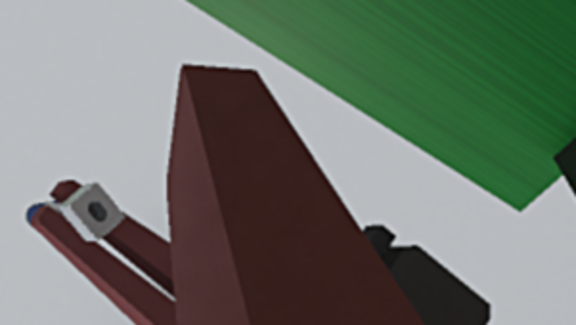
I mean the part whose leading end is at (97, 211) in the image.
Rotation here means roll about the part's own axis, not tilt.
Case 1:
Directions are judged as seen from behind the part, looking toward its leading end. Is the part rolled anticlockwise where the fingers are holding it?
yes
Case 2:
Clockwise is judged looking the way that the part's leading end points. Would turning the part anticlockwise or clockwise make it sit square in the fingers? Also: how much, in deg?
12 degrees clockwise
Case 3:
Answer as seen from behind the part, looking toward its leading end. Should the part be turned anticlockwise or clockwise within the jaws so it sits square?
clockwise
